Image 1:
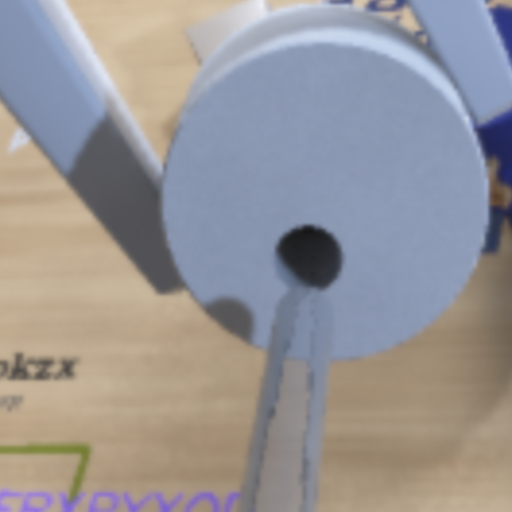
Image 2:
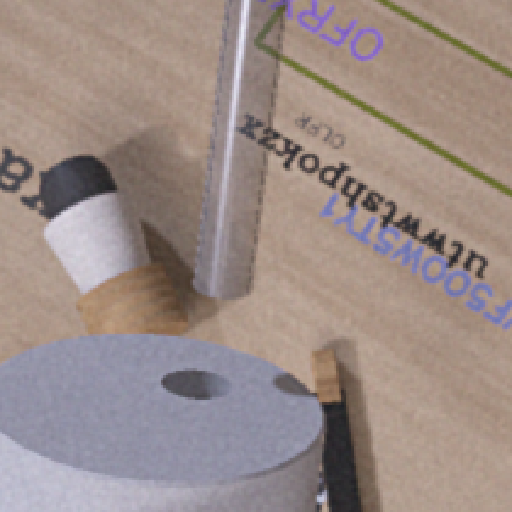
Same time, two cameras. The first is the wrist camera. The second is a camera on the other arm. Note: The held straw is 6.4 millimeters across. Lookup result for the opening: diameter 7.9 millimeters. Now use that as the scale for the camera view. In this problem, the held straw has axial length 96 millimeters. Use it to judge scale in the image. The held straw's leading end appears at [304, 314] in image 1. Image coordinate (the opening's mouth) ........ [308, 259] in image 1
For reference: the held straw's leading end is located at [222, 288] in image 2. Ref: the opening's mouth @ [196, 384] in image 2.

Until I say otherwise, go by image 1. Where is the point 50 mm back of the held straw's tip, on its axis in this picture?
[282, 465]
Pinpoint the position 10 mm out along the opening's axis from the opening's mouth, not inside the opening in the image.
[307, 281]
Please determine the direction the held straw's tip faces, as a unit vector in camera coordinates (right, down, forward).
[0.04, -0.15, 0.99]
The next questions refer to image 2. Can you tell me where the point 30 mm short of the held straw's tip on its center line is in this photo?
[254, 18]
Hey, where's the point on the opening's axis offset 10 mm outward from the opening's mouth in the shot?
[203, 300]
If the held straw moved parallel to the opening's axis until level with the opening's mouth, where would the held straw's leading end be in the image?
[215, 374]
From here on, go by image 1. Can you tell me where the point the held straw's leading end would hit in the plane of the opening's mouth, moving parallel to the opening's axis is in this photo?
[305, 290]
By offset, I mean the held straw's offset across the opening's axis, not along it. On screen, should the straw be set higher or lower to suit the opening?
higher
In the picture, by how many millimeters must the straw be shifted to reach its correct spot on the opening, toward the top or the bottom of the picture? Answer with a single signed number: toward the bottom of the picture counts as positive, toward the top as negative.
-3.6 mm
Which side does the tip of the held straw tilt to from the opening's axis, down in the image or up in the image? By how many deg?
down, 0.2°
